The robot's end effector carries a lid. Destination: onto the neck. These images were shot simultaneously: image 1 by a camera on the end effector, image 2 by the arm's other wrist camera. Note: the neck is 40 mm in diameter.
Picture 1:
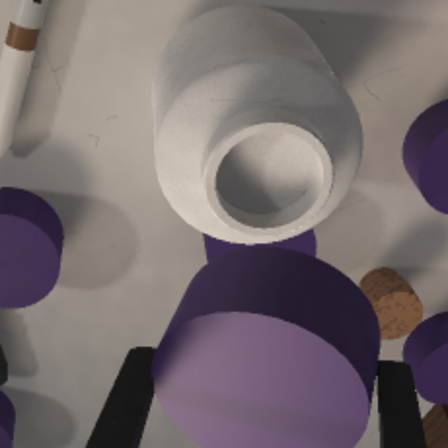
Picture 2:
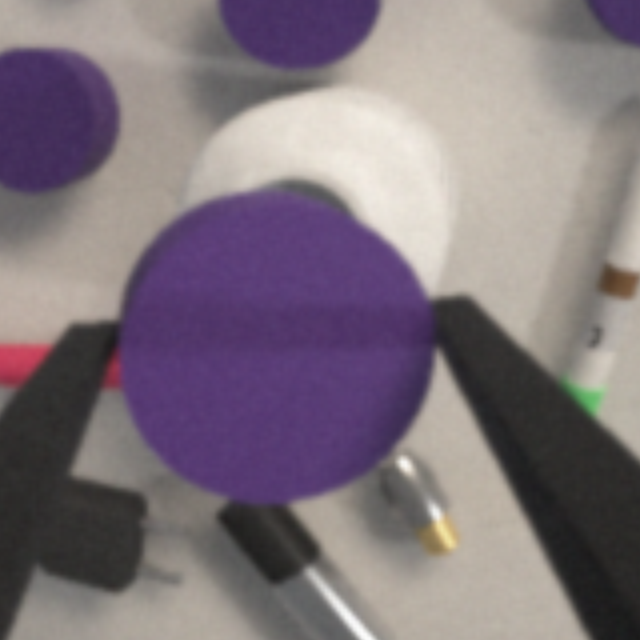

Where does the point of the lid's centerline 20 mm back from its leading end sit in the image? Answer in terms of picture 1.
(259, 393)
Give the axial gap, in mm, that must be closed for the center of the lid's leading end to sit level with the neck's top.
68.0 mm
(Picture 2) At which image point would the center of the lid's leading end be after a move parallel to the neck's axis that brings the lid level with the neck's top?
(330, 245)
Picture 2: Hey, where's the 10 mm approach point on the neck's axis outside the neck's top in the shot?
(283, 257)
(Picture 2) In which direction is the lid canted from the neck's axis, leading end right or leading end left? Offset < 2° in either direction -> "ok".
Left
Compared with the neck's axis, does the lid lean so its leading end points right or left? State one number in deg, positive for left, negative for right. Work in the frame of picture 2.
22
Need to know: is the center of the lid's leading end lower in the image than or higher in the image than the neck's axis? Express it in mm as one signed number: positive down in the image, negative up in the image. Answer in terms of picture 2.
-1.0
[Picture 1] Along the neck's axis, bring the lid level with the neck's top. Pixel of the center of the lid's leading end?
(241, 184)
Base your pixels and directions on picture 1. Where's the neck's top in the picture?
(269, 181)
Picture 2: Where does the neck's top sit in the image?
(292, 248)
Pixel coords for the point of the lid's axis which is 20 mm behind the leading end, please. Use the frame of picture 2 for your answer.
(279, 356)
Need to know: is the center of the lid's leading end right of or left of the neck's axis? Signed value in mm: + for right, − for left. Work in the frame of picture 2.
8.6
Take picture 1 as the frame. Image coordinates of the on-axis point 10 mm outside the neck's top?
(275, 198)
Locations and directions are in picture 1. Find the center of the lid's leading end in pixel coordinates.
(279, 330)
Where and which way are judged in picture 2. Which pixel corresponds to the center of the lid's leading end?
(259, 326)
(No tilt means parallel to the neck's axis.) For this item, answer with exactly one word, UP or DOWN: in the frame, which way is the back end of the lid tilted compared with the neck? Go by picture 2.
UP
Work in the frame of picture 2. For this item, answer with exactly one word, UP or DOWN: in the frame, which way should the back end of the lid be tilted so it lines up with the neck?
DOWN
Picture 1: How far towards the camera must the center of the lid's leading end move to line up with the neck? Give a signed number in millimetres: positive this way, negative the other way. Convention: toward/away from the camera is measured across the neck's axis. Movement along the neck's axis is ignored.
-1.8
